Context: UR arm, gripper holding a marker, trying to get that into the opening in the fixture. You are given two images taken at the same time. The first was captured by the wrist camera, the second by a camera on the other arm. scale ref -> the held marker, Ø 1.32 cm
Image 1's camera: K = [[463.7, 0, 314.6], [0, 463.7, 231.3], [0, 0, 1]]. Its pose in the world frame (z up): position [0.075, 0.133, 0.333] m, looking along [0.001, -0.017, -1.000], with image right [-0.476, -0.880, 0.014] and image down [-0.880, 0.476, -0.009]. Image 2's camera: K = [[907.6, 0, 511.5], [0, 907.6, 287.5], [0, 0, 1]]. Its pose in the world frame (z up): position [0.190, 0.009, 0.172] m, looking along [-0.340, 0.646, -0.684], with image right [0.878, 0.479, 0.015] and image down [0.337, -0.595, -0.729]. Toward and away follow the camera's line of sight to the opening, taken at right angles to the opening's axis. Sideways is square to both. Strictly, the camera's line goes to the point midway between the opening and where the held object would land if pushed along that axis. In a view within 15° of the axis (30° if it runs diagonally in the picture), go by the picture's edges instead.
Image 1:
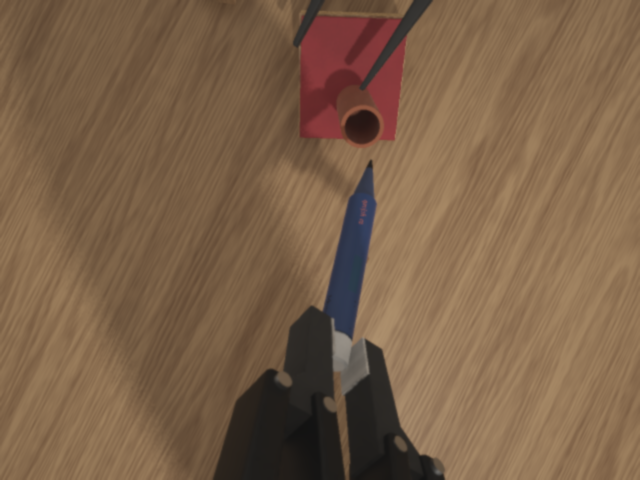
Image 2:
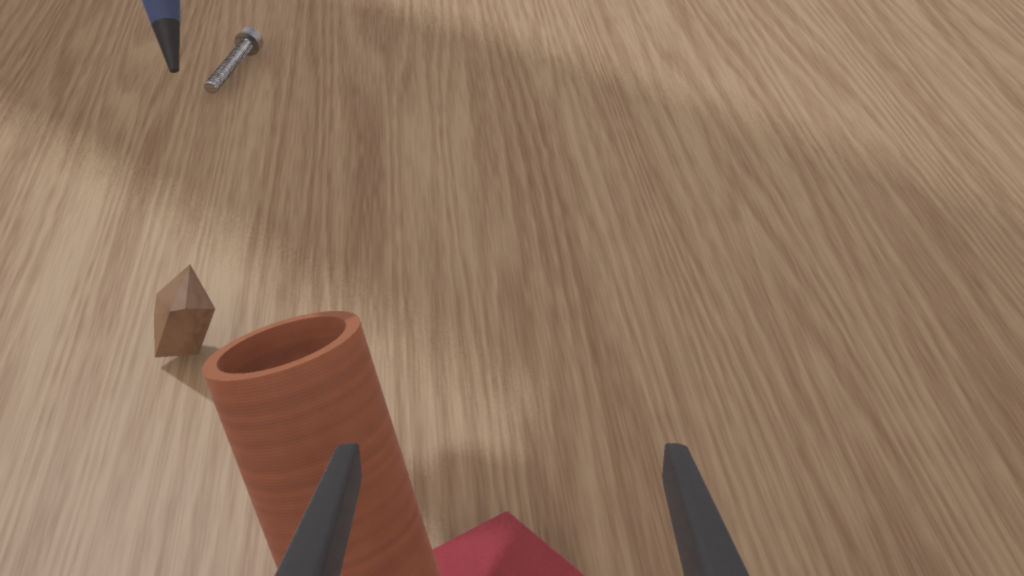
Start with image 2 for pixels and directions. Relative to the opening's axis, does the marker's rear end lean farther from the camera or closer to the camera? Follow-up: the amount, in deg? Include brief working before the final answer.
If it were straight, the marker would be seen about 90° from end-on
It's seen about 115° from end-on
Its rear end leans 115 - 90 = 25° farther from the camera, so its leading end points closer to the camera
=> farther, 25°
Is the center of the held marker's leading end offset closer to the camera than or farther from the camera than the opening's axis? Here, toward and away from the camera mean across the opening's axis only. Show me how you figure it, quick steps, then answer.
Image 2: leading end at x=174, y=70, opening at x=282, y=343
Image 1: leading end at x=371, y=160, opening at x=362, y=127
Let g be the gap along the axis, d the offset away from image 2's camera, and s the offset to the right in image 2
s ≈ -1.7 mm
In image 2 it looks 41.7 mm out along the axis: 0.96 g + 0.29 d = 41.7
In image 1 it looks 16.6 mm out along the axis: 0.28 g + 0.82 d - 0.49 s = 16.6
Solving: g = 42.0 mm, d = 4.9 mm
=> farther
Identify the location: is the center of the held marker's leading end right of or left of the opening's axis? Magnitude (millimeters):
left, 1.7 mm
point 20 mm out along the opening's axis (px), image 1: x=365, y=137
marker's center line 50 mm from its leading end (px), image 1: x=354, y=239
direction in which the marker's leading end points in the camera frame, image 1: [0.21, -0.77, 0.60]
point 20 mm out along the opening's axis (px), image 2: x=239, y=219
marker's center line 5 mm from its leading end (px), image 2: x=168, y=38
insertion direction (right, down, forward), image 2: [0.24, 0.92, 0.31]
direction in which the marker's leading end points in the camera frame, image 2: [0.23, 0.96, -0.15]
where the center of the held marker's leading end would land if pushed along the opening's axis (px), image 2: x=268, y=338
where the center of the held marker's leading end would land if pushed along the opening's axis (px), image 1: x=363, y=135
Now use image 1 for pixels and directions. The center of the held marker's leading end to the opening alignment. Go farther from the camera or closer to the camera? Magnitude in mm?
closer, 5.0 mm
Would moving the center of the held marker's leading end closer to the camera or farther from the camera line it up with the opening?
closer
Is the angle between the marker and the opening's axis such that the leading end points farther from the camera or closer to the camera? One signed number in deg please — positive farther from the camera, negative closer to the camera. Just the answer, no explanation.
-19
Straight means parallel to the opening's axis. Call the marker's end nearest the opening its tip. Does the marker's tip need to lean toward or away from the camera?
It needs to lean away from the camera.
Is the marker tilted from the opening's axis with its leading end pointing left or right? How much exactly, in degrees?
right, 20°
